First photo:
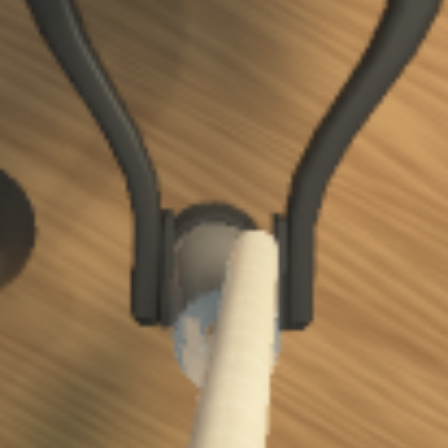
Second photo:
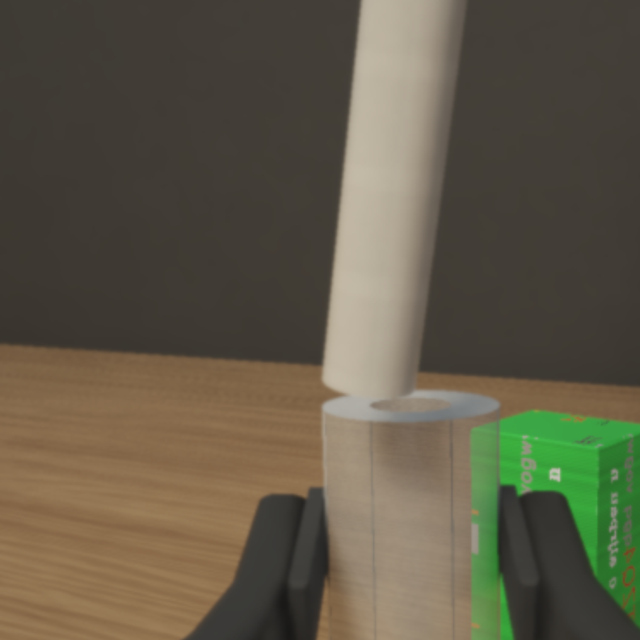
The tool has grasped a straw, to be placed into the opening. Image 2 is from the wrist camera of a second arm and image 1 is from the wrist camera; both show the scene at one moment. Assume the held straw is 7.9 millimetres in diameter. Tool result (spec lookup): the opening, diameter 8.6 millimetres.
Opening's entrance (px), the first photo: (227, 341)
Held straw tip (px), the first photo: (255, 253)
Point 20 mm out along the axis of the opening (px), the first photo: (237, 398)
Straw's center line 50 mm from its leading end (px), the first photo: (242, 343)
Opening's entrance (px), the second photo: (410, 404)
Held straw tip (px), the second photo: (368, 383)
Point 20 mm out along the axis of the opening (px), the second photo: (407, 211)
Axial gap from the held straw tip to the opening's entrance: 5.0 mm
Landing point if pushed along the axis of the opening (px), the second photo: (370, 440)
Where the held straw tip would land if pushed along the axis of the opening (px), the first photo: (252, 242)
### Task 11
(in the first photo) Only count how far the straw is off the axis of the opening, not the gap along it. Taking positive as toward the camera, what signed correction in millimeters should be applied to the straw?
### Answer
-15.8 mm
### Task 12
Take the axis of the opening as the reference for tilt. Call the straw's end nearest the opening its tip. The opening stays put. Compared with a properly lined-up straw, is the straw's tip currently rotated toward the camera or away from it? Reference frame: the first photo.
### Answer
The tip is rotated 10° away from the camera.
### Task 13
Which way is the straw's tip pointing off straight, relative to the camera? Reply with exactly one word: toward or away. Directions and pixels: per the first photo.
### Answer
away
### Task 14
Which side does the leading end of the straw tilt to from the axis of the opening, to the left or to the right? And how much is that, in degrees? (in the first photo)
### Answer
Right, 6°
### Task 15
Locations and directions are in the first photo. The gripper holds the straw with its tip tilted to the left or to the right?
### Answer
The tip is tilted to the right.
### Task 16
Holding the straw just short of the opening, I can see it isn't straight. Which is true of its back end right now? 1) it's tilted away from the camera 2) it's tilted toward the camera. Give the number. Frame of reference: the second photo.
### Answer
2
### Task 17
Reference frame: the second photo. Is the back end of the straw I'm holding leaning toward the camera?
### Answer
Yes.
